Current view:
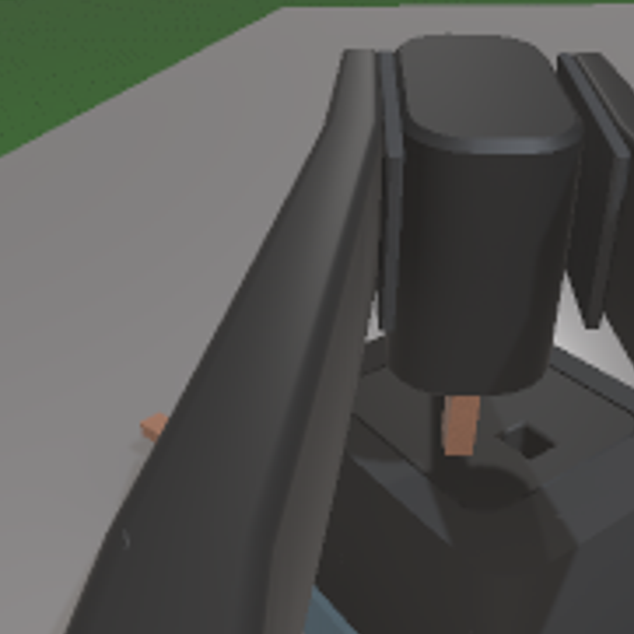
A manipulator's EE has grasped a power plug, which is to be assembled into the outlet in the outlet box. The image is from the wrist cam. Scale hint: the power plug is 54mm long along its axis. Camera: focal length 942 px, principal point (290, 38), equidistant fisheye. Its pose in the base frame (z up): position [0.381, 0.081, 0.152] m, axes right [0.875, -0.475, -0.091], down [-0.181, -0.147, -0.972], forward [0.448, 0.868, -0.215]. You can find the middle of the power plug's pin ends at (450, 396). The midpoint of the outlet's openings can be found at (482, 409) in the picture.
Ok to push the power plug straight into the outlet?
Not yet. Tilt the power plug's tail end 6 degrees left and 6 degrees away from the camera, pivoting on its leading end. Roll it 32 degrees counterclockwise, as seen from its tail end. Move the power plug 5.0 mm right and 0.9 mm away from the camera. Then push it straight in.
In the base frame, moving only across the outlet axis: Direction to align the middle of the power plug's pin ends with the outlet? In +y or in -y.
-y
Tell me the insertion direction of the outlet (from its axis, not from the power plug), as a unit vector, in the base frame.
[0.00, 0.00, -1.00]
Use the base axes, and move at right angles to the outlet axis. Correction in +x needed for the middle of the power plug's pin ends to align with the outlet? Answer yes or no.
yes
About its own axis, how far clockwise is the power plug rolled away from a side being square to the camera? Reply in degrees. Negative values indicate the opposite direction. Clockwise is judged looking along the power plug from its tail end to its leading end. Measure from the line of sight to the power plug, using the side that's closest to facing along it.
-9
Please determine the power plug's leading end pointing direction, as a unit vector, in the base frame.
[-0.02, 0.15, -0.99]
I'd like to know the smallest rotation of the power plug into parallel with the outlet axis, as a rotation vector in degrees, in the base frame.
[-8, -1, 0]
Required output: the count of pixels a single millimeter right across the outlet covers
6.2
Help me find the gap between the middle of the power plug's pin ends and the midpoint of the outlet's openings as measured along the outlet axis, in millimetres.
3.4 mm
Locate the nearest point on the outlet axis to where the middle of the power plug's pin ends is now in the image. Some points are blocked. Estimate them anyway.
(482, 392)
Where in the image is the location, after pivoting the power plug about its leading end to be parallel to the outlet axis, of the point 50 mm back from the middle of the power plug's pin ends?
(440, 95)
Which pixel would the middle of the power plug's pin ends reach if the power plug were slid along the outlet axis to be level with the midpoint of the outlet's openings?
(451, 413)
